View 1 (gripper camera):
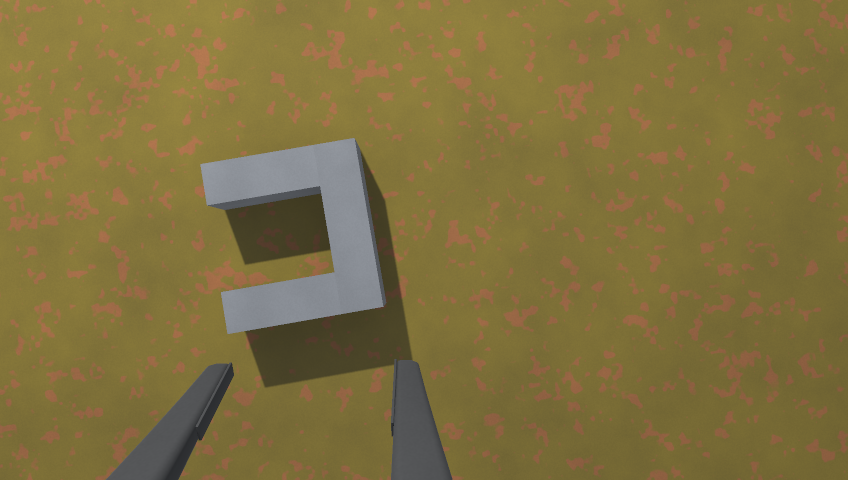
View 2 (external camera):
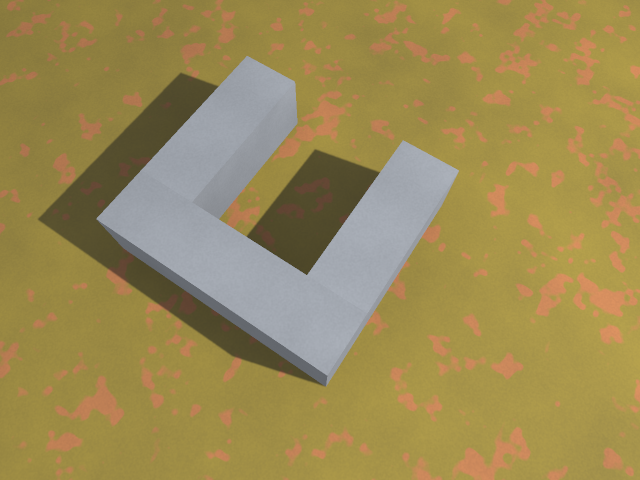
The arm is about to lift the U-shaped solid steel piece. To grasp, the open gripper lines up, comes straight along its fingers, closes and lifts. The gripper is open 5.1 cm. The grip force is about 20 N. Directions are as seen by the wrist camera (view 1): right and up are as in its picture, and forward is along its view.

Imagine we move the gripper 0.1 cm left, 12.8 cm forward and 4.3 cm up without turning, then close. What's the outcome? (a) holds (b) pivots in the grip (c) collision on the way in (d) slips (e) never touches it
a

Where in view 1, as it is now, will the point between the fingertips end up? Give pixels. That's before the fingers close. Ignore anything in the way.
(359, 234)

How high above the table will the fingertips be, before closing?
1.2 cm

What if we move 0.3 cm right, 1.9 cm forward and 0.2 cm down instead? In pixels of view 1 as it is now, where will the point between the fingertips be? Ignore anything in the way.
(333, 360)

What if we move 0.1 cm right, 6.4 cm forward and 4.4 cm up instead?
(346, 230)

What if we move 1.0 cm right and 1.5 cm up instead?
(344, 320)

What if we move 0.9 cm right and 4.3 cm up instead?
(343, 232)
